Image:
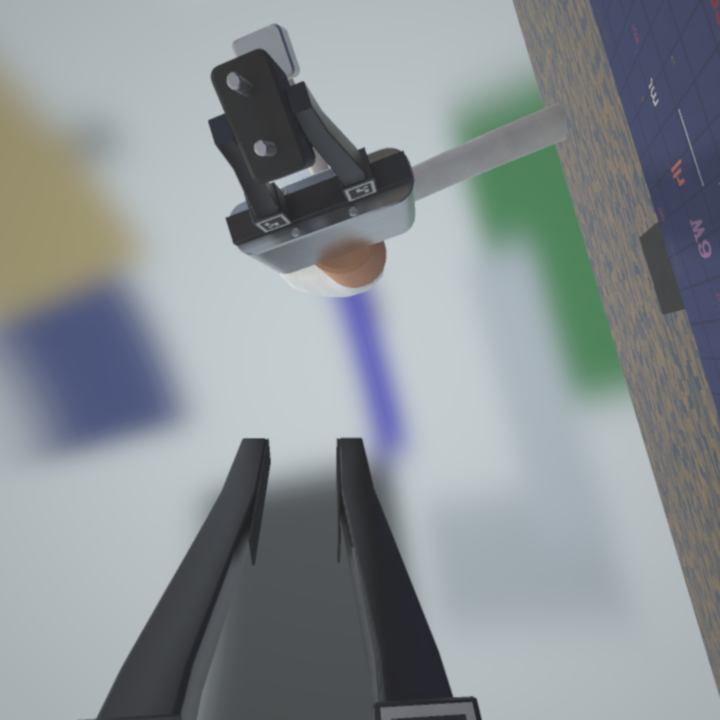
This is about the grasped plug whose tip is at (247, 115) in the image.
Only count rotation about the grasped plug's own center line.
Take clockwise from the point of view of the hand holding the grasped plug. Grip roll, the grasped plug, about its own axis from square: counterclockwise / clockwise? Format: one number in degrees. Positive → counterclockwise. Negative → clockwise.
0
